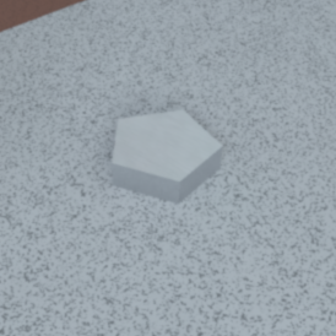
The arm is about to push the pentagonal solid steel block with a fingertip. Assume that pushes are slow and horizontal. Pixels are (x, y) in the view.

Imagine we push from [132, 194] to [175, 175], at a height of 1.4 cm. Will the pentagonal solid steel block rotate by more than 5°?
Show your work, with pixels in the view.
In the view, it goes mostly right.
The center of mass is at [162, 154]. Projected to the push's height, it's at [162, 148].
The push's line passes below the center of mass.
Pushing right, below the center of mass, turns it counterclockwise.
Answer: Yes
